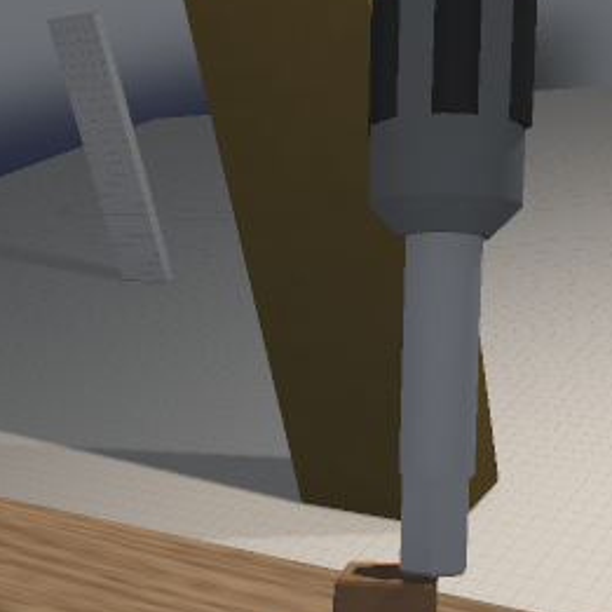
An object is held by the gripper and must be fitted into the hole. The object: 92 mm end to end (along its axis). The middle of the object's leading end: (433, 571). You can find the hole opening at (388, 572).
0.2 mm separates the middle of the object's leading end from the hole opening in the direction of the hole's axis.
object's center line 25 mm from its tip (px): (441, 321)
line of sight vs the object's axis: 79.7°
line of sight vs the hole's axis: 78.8°
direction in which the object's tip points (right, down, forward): [-0.03, 0.99, 0.11]
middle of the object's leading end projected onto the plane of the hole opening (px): (433, 573)

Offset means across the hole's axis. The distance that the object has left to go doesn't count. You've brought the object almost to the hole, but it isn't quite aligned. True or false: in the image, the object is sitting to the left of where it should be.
False

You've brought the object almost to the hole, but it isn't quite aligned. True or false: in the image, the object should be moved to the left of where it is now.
True
